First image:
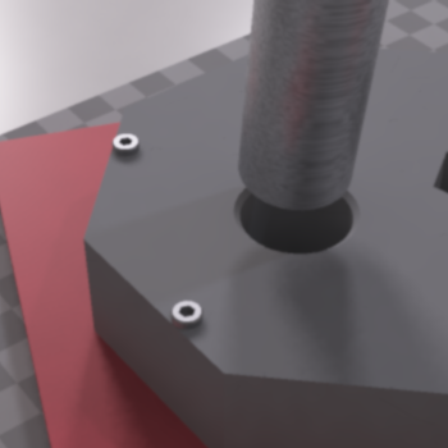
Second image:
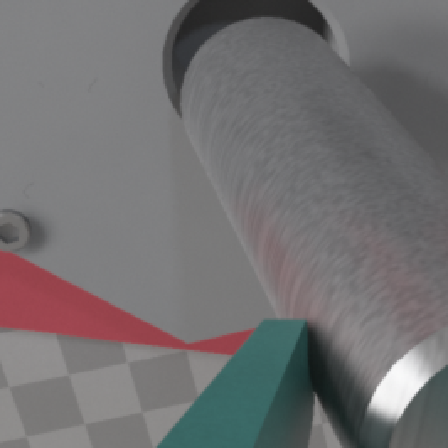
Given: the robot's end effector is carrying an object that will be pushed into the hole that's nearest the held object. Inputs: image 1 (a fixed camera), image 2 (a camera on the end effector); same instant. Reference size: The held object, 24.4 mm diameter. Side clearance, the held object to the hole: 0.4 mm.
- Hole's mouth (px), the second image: (257, 68)
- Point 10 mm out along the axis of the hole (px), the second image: (262, 87)
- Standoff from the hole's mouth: 10.8 mm
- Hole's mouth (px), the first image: (296, 211)
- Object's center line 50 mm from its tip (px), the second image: (349, 224)
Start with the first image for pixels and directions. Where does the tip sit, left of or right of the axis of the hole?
Left
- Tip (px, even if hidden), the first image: (294, 175)
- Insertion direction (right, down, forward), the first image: [0.00, 0.71, 0.71]
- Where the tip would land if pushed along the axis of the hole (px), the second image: (258, 77)
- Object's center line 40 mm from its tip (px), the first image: (317, 21)
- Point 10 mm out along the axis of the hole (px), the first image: (299, 175)
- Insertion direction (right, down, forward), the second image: [-0.22, -0.48, 0.85]
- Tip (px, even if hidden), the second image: (263, 98)
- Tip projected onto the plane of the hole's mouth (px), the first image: (291, 213)
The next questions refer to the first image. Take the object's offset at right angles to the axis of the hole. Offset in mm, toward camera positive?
0.8 mm
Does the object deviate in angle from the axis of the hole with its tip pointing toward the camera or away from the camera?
Away
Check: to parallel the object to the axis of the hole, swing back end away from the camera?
Yes
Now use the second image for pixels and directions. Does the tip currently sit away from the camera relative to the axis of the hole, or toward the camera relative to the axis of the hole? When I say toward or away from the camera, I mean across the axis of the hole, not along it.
Away
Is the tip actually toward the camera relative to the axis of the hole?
No
